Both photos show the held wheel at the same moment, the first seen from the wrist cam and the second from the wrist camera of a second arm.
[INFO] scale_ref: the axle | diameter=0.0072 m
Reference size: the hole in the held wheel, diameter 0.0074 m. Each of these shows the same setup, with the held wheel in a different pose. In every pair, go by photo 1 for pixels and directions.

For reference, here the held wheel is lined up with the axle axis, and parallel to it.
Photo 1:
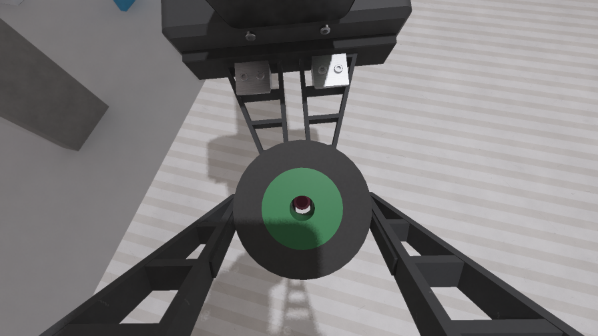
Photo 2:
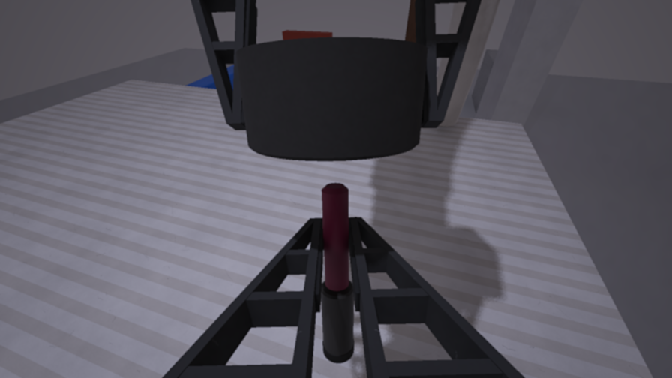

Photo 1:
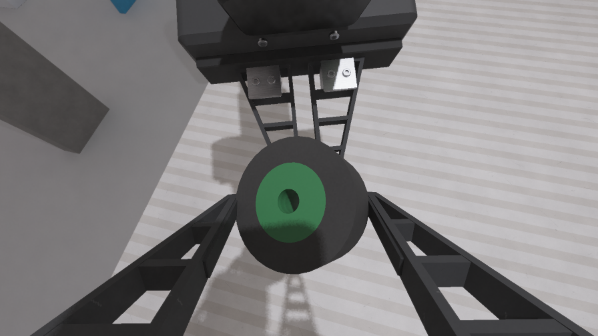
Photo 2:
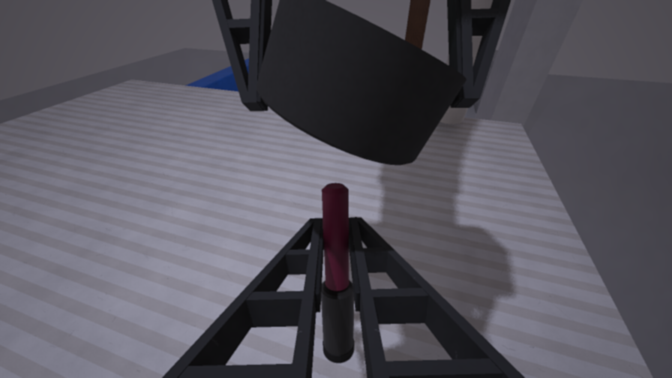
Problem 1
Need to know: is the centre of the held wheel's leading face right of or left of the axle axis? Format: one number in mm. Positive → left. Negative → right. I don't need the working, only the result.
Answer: 1.4
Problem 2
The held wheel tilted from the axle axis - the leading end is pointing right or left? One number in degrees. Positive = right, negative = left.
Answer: 26
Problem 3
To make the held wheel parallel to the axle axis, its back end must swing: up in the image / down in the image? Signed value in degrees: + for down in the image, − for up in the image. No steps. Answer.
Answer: 7
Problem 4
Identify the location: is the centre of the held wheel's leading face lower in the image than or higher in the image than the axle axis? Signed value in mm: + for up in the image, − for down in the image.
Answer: -0.6
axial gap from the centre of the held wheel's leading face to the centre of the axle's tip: 16.6 mm
